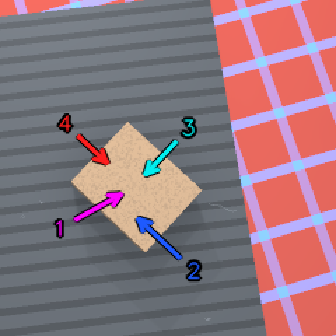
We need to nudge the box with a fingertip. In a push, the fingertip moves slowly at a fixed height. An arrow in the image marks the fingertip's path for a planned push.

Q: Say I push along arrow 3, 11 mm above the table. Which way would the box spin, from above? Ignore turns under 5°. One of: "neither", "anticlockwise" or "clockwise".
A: neither
